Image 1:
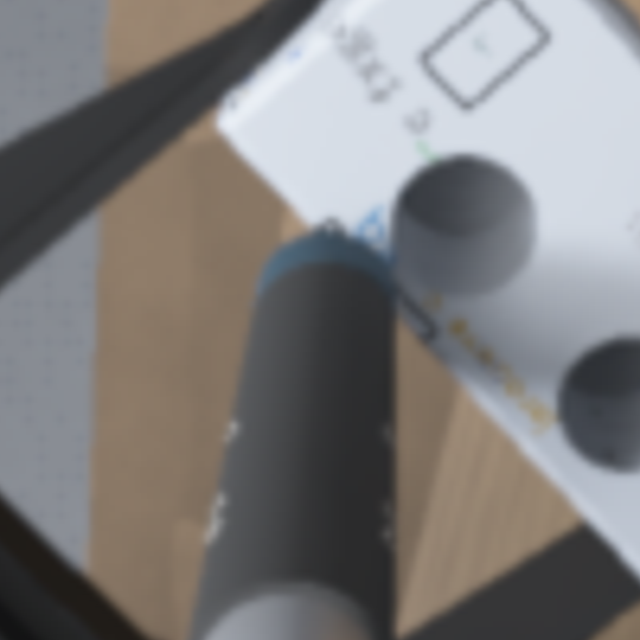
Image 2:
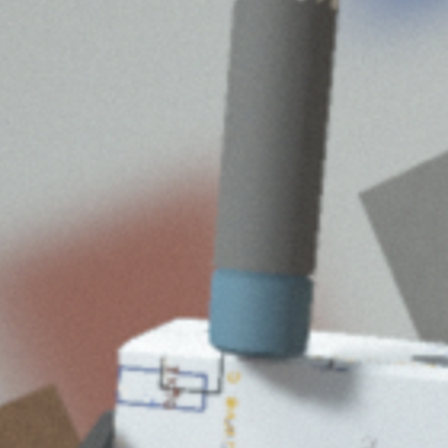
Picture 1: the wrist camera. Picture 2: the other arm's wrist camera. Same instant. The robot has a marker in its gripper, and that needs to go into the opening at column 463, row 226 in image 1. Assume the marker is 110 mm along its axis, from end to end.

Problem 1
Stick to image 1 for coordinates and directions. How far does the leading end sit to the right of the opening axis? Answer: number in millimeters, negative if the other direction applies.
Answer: -12.8
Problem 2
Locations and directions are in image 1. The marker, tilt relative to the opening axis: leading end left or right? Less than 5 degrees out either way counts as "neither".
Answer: neither
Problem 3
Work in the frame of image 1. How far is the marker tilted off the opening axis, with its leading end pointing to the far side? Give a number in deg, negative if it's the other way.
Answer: 0.1
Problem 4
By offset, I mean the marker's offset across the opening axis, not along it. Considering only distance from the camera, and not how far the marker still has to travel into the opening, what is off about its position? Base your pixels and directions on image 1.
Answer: It is too far from the camera
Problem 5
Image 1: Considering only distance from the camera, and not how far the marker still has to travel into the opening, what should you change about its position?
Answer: Move it closer to the camera
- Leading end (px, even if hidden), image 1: (327, 295)
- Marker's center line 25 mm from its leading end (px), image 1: (318, 382)
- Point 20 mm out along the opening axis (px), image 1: (470, 289)
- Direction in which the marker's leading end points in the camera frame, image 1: [0.06, -0.33, 0.94]
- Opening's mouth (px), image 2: (294, 347)
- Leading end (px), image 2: (257, 352)
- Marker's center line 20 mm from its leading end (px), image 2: (270, 200)
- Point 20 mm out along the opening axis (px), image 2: (306, 210)
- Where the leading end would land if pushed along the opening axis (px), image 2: (257, 356)
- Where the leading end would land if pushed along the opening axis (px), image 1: (327, 294)
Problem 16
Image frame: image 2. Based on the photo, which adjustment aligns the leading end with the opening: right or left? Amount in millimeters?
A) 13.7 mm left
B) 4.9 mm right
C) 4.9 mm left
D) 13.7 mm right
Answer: B
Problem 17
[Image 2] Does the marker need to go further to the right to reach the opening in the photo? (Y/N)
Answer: Y
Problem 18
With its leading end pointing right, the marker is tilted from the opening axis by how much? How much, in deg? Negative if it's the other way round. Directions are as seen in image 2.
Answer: 0.1
